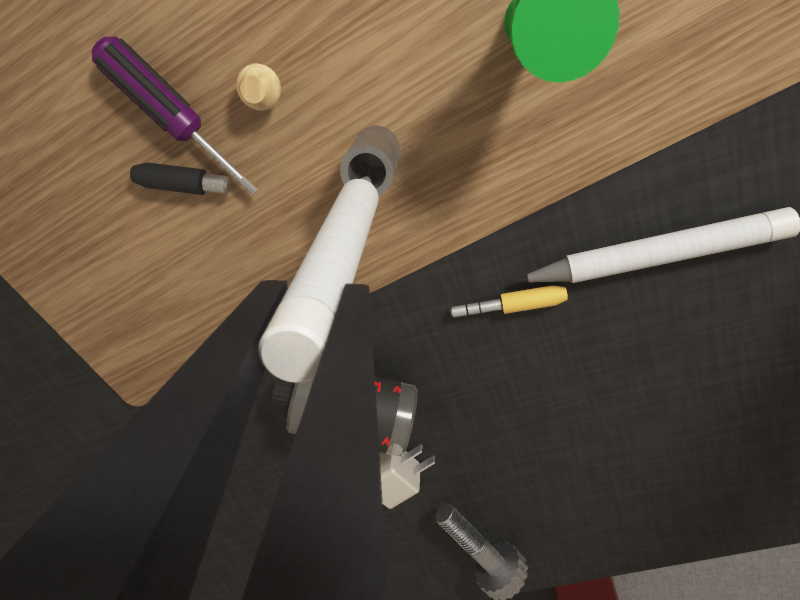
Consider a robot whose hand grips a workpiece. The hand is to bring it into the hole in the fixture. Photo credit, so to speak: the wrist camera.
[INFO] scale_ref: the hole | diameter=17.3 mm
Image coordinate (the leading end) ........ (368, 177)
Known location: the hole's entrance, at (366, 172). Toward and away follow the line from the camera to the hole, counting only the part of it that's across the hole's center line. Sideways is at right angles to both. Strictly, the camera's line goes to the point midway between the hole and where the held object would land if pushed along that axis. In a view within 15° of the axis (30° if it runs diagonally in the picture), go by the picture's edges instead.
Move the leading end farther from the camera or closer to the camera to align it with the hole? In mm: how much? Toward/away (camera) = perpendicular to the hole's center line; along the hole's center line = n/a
2 mm closer
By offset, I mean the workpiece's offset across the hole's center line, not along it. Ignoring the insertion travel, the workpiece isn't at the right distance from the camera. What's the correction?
Bring it closer to the camera.
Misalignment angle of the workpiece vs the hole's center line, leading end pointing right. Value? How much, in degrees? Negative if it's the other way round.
0
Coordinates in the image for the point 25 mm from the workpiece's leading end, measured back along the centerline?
(360, 193)
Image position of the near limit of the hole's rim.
(374, 154)
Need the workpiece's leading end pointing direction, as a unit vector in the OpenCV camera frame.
[0.06, -0.47, 0.88]
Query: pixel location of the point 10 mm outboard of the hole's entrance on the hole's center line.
(363, 178)
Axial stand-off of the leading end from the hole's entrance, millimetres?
0 mm
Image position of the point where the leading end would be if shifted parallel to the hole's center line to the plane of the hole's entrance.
(368, 177)
